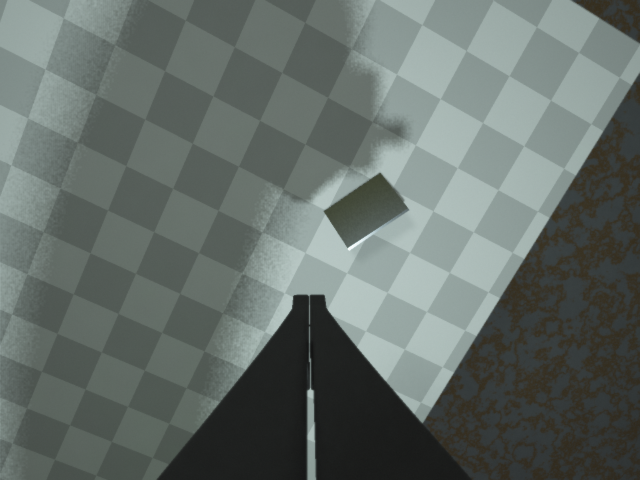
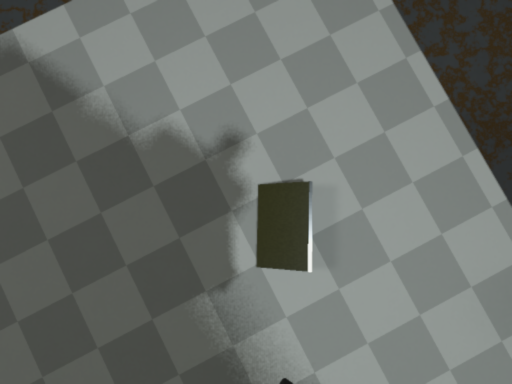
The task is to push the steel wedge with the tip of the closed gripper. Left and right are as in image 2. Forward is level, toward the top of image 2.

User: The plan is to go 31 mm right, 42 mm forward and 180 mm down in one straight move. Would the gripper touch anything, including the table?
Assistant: Yes
